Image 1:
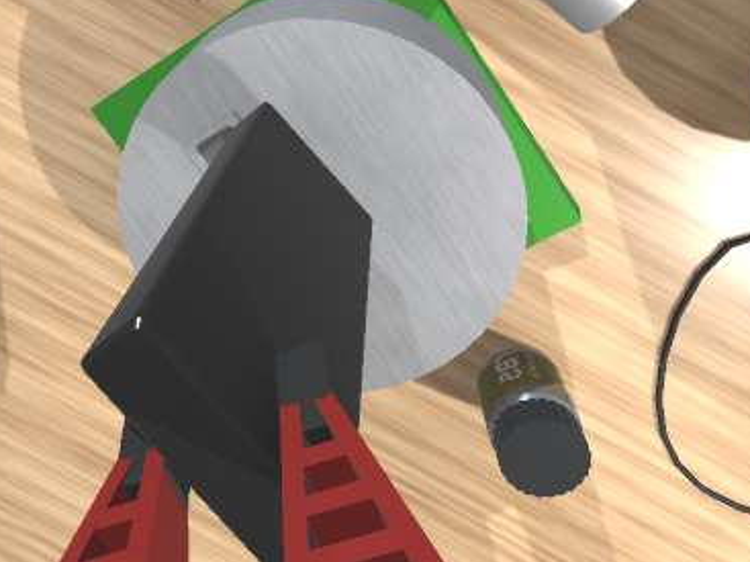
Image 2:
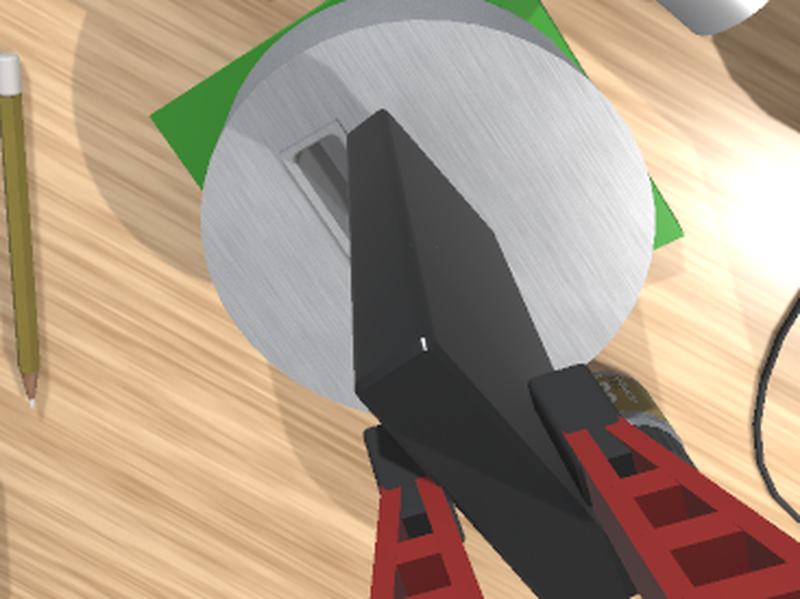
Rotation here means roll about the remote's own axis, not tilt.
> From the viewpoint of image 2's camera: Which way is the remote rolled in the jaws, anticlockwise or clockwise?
anticlockwise
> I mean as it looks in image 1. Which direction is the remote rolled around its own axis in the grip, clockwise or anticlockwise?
anticlockwise
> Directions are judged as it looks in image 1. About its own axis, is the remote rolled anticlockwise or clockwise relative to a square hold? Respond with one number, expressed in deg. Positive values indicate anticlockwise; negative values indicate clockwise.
21.0
